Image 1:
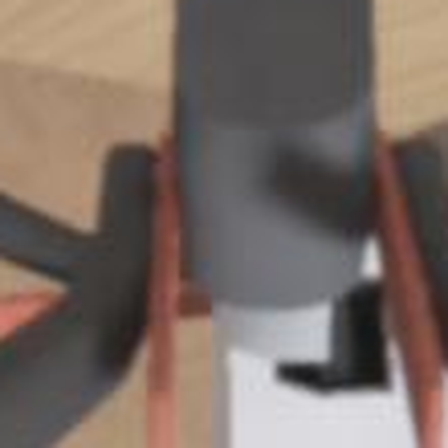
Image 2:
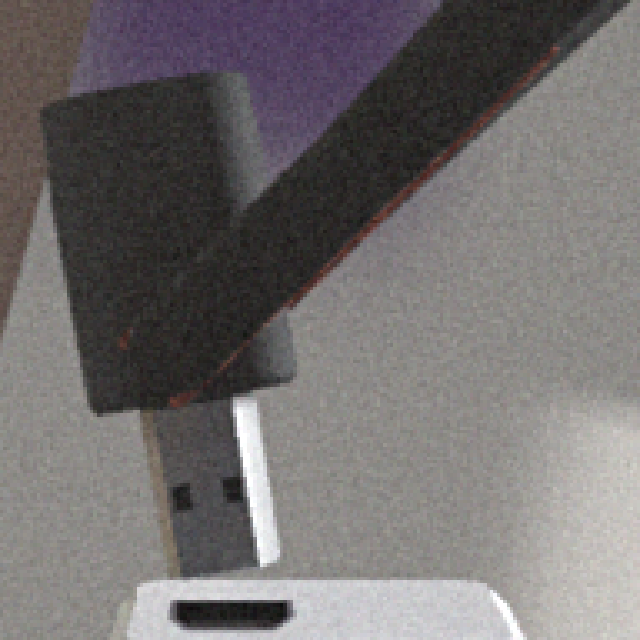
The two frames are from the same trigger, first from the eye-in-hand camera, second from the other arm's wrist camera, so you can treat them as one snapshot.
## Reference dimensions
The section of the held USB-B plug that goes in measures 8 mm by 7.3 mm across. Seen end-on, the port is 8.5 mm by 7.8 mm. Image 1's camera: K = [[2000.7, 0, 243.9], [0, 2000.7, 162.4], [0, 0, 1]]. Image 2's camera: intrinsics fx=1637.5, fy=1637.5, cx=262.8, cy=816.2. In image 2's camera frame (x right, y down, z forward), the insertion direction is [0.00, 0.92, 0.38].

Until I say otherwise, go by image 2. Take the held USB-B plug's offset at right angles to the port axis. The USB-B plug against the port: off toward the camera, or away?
toward the camera
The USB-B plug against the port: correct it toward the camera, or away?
away
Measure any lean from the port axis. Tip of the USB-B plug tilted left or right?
Right
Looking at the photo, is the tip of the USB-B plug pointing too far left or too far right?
It's pointing too far right.
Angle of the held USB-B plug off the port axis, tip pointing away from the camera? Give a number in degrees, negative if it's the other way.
-7
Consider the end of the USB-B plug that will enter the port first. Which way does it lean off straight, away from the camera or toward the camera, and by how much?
Toward the camera, 7°
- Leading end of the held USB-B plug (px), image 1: x=274, y=312
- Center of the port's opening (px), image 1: x=332, y=335
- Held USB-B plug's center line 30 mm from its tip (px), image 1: x=273, y=49
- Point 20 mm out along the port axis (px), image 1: x=300, y=225
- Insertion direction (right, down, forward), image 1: [0.14, 0.43, 0.89]
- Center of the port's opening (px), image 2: x=231, y=614
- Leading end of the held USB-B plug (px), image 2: x=224, y=569
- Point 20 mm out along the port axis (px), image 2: x=229, y=338
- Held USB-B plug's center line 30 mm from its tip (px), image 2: x=148, y=126
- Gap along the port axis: 4.3 mm
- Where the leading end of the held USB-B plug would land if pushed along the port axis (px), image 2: x=224, y=628
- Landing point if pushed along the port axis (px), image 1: x=282, y=334
